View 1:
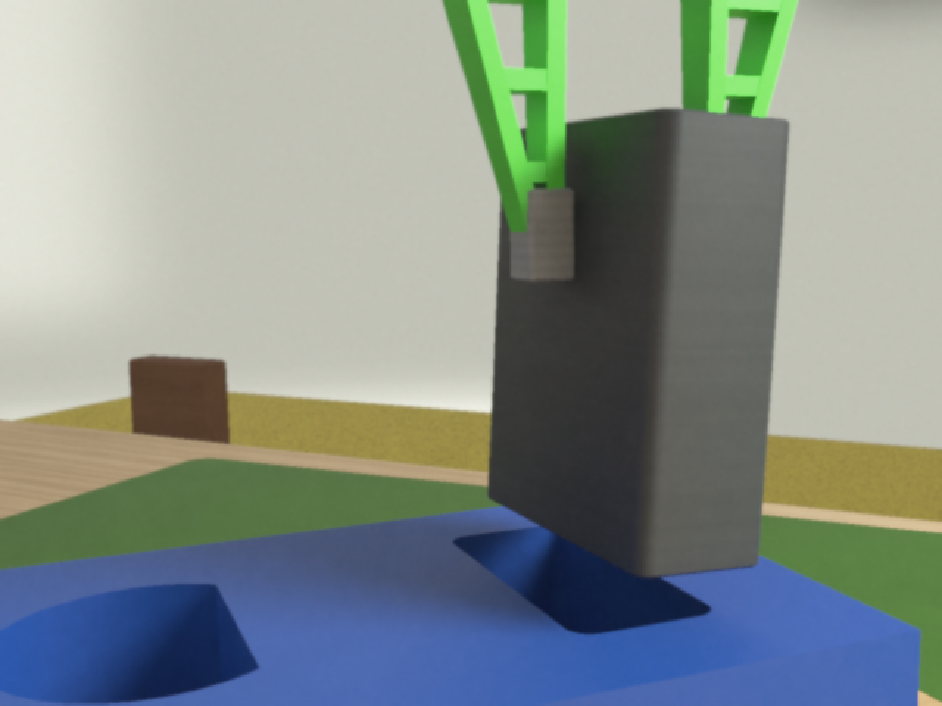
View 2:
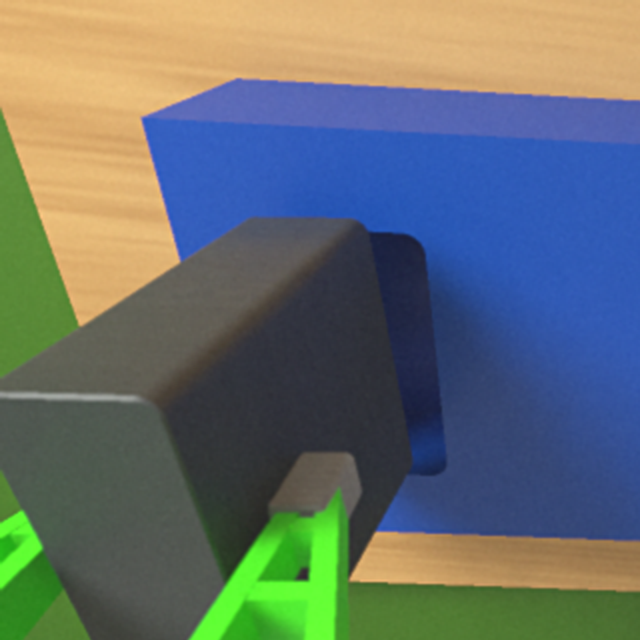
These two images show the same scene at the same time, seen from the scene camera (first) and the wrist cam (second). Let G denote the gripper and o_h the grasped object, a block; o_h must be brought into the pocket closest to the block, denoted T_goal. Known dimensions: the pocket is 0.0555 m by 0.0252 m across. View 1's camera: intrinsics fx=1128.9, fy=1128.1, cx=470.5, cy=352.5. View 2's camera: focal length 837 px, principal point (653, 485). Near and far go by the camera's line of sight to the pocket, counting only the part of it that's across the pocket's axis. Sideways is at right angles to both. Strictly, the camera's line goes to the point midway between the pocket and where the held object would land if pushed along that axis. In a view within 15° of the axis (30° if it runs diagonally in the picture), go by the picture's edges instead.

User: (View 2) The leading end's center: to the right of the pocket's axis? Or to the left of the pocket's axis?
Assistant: Left
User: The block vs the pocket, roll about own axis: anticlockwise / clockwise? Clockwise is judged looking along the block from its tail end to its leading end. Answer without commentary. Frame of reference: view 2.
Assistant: Anticlockwise
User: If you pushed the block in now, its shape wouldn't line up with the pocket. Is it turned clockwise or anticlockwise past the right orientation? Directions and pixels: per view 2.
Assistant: It's turned anticlockwise past it.
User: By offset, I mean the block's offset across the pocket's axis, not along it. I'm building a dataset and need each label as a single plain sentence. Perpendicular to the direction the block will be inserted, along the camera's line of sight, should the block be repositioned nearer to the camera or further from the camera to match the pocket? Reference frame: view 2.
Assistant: It should be repositioned further from the camera.
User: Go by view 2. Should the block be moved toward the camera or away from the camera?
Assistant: away from the camera
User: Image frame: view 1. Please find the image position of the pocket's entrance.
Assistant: (569, 571)
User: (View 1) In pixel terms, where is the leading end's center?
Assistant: (609, 527)
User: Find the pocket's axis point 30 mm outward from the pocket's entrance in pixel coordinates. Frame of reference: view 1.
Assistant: (567, 401)
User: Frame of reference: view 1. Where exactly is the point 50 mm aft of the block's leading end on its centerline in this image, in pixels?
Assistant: (626, 232)
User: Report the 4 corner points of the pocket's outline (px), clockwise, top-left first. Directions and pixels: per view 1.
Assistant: (446, 538), (564, 522), (722, 612), (576, 637)
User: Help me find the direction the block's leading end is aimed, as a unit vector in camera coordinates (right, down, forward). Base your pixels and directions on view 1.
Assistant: [-0.04, 0.99, 0.11]
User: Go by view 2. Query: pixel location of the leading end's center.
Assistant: (335, 354)
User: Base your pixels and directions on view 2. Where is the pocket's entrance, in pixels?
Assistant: (376, 363)
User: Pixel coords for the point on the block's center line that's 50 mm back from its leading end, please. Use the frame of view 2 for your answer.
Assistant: (207, 502)
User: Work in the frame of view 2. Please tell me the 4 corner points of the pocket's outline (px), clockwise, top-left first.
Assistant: (289, 227), (423, 234), (448, 476), (336, 472)
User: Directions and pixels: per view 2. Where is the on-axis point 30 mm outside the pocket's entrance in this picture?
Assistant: (331, 438)
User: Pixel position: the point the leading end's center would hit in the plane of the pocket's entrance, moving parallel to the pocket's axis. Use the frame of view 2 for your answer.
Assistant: (349, 335)
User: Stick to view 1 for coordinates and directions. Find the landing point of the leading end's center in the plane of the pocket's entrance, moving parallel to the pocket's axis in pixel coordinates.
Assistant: (610, 578)
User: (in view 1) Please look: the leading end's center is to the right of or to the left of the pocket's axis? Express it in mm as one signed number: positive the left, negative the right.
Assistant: -7.0
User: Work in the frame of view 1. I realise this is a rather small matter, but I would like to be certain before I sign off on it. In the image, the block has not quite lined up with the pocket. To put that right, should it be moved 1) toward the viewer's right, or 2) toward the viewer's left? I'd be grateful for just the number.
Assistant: 2
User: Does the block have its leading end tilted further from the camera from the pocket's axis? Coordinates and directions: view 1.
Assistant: No
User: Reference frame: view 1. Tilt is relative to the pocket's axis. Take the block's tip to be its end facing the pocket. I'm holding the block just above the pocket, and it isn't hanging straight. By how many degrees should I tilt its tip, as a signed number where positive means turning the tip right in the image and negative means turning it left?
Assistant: 3.5°
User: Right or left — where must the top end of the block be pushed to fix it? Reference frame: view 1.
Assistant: It must be pushed to the left.
